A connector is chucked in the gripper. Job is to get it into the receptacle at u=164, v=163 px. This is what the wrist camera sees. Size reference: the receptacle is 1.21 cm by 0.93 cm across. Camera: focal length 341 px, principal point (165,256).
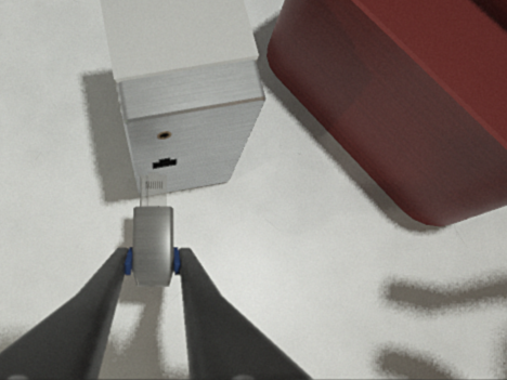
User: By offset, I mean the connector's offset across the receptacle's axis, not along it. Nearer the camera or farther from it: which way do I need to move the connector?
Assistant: Farther from it.
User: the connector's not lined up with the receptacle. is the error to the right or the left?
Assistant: to the left
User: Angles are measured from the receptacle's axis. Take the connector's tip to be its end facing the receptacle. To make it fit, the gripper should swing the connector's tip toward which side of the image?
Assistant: Left
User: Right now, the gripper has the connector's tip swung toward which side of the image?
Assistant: Right
